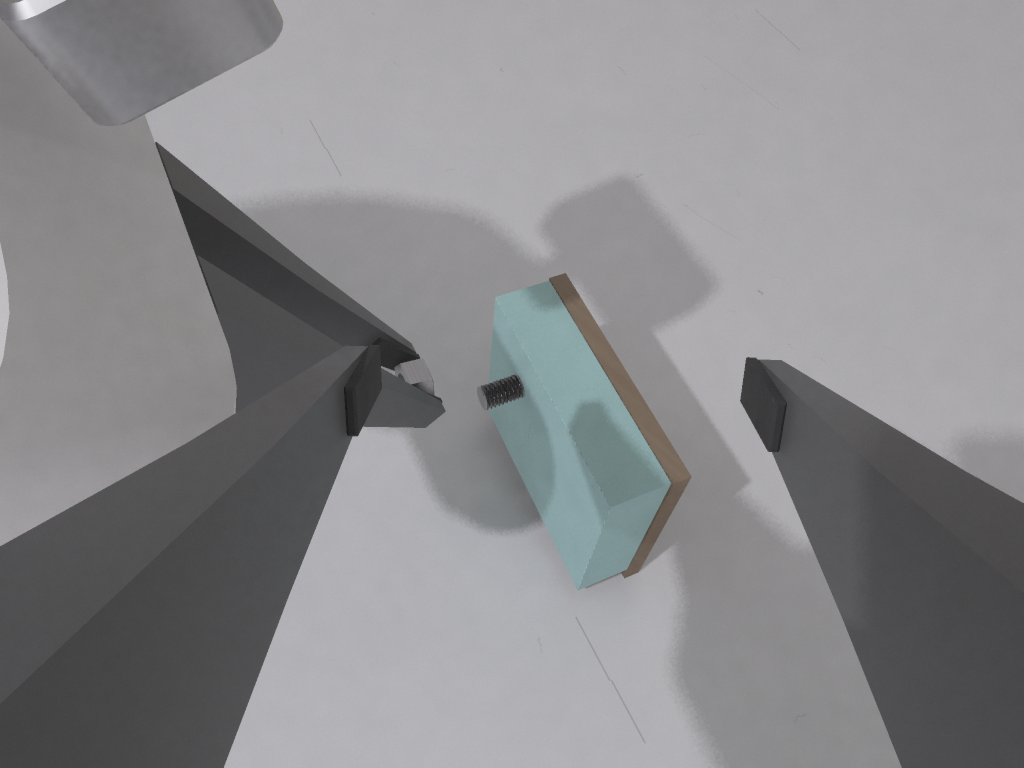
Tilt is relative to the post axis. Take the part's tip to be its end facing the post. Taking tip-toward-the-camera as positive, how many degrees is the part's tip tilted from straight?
-5.7 degrees
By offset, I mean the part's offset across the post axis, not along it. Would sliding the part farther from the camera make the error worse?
No
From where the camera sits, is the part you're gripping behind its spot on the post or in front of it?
In front
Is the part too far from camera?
No
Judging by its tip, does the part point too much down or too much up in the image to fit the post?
down
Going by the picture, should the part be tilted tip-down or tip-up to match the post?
tip-up
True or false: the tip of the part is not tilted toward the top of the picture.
True
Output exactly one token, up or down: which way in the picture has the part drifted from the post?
up
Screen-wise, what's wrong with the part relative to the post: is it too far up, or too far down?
It's too far up on the screen.
